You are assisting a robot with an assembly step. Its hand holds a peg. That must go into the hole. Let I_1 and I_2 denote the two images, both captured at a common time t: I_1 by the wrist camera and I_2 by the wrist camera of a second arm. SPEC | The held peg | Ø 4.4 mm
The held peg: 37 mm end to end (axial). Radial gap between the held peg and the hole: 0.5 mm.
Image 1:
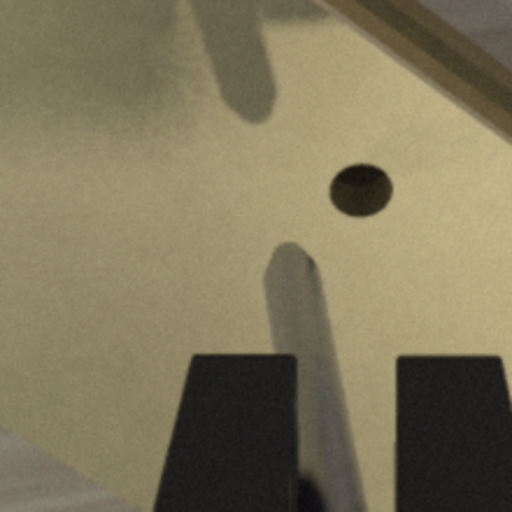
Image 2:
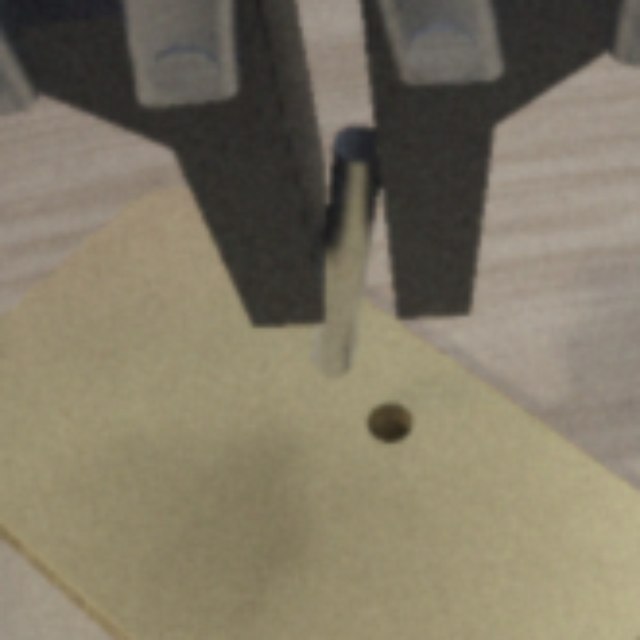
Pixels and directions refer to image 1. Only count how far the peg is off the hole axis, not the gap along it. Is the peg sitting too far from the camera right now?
No
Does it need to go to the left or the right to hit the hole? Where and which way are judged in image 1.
right
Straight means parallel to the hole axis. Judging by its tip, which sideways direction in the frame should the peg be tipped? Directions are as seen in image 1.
Right
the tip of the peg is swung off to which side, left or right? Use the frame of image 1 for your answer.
left
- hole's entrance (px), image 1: [361, 190]
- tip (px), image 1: [287, 254]
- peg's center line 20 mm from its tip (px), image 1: [324, 458]
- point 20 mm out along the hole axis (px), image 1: [378, 368]
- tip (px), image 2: [331, 371]
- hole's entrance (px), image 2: [390, 422]
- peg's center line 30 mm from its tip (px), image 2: [353, 195]
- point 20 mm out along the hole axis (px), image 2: [390, 327]
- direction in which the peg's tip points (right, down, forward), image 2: [-0.08, 0.38, 0.92]
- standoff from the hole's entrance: 9 mm
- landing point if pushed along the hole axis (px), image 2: [335, 412]
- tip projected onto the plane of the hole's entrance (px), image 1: [285, 178]
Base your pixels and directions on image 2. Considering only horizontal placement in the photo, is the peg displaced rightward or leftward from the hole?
It's displaced leftward.
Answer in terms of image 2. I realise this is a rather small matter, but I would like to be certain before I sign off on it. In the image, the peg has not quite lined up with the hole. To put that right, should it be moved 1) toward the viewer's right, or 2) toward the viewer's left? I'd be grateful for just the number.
1
